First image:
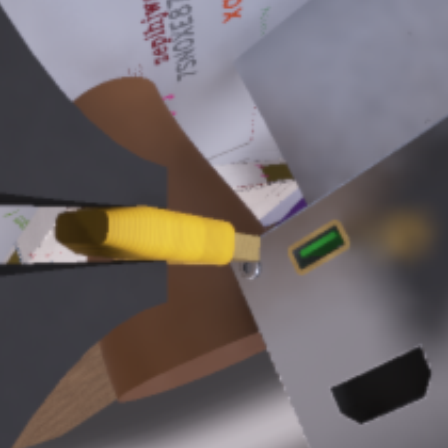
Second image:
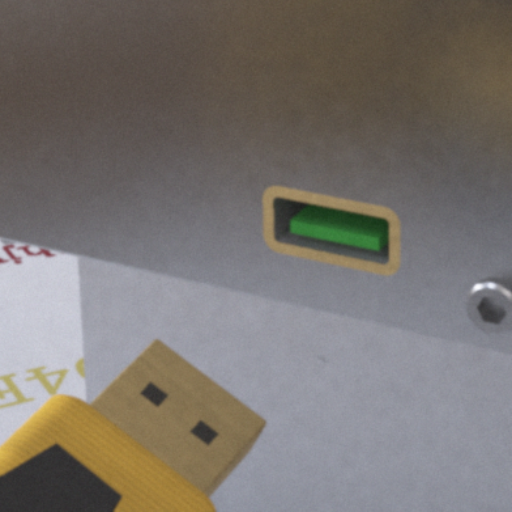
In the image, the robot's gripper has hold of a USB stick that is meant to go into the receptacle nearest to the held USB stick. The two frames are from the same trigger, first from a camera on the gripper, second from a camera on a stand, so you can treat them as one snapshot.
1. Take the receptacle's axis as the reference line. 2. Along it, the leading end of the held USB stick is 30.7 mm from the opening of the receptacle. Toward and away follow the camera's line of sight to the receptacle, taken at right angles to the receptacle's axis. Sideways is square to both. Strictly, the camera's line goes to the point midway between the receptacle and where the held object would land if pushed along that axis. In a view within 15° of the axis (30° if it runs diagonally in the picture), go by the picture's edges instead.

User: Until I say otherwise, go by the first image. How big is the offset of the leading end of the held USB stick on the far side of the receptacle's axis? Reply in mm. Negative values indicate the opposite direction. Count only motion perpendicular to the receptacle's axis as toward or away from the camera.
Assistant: 3.1

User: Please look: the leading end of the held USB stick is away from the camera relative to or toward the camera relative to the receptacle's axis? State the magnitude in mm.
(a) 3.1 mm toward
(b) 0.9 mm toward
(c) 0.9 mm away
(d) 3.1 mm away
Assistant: d

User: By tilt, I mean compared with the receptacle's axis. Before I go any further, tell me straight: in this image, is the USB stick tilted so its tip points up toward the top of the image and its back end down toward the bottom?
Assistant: No

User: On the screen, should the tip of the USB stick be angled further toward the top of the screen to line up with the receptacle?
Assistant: Yes

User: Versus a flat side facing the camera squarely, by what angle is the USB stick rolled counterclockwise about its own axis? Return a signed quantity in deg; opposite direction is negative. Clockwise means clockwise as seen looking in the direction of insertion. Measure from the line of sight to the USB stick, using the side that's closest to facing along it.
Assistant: 6

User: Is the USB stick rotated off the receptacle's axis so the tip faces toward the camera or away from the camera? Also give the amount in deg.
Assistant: toward, 1 degree

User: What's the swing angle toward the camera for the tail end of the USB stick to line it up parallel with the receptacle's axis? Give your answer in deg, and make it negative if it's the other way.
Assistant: 1

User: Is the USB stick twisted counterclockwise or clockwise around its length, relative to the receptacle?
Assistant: clockwise
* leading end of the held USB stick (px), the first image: (232, 248)
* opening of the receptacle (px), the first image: (318, 247)
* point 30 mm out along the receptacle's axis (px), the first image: (248, 250)
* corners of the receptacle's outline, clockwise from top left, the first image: (291, 251), (335, 224), (345, 244), (300, 270)
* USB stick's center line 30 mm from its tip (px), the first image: (120, 233)
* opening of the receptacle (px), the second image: (330, 230)
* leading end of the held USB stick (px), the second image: (203, 393)
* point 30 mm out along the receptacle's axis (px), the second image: (180, 366)
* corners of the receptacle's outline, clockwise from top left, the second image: (273, 195), (389, 218), (389, 265), (274, 241)
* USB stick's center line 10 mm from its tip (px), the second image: (143, 458)
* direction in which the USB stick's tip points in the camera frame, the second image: [0.52, -0.44, 0.73]
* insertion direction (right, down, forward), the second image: [0.50, -0.36, 0.78]
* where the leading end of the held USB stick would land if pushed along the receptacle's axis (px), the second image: (354, 251)
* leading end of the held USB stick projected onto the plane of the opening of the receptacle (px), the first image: (305, 246)
